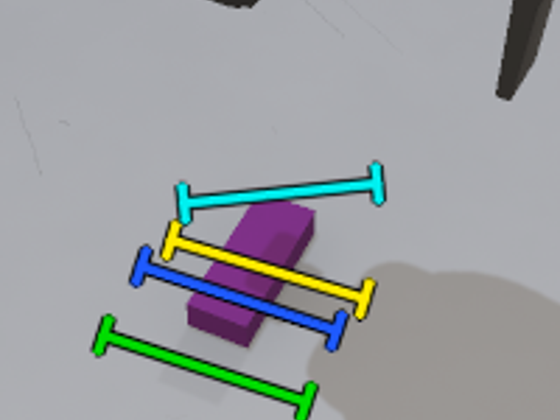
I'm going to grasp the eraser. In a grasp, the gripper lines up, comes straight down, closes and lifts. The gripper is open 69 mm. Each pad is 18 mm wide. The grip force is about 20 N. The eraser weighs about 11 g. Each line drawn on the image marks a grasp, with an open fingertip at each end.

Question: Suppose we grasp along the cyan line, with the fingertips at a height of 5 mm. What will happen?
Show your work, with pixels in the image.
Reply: Open fingertips: (183, 203) and (377, 183)
Way in: clear.
The fingers overlap it by 7 mm from their tips.
They only catch its edge, so the first finger pushes it aside.
Answer: A finger catches its edge, and pushes it aside.
